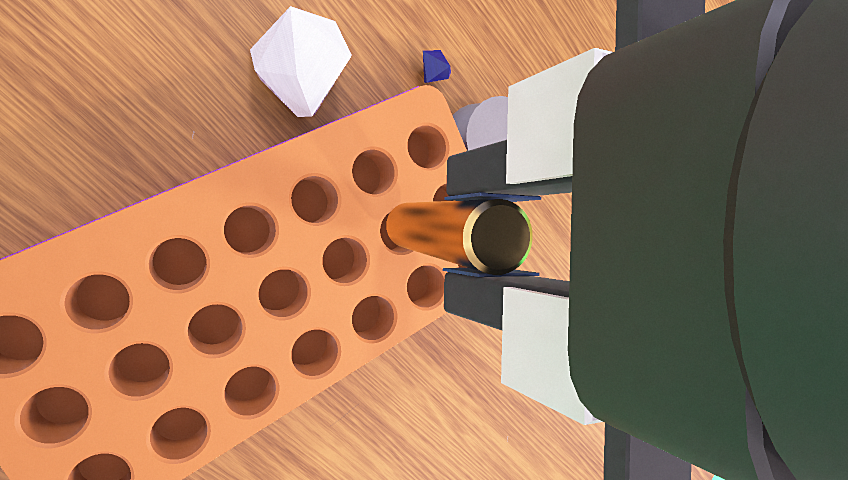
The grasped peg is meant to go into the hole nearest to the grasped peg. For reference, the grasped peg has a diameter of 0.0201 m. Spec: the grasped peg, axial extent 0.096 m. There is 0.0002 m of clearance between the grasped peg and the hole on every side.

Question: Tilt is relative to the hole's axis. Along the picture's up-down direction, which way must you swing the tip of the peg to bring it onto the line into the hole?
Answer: Downward

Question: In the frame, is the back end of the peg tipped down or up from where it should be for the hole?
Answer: down

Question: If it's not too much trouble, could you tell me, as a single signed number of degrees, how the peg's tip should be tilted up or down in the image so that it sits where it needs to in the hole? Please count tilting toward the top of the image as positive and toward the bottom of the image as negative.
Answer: -2°

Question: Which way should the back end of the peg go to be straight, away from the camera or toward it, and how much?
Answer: Away from the camera, 8 degrees.

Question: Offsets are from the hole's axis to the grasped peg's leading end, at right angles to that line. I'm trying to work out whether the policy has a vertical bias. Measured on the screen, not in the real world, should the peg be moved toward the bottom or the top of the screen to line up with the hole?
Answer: Bottom

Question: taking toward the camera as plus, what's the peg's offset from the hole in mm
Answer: +2.0 mm

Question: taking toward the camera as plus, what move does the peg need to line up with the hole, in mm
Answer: -2.0 mm
